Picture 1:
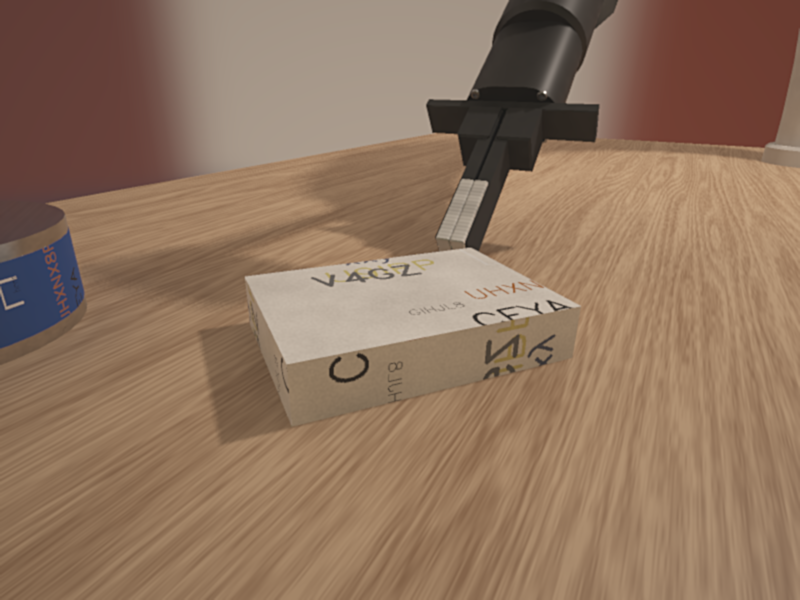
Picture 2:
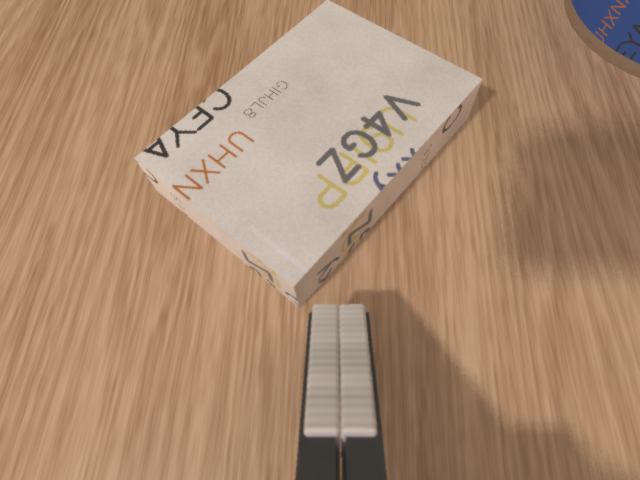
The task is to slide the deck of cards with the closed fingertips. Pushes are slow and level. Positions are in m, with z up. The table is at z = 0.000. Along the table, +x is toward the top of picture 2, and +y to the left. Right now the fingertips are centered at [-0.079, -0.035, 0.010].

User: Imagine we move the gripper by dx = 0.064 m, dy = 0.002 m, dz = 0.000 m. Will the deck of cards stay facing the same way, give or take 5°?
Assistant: No.
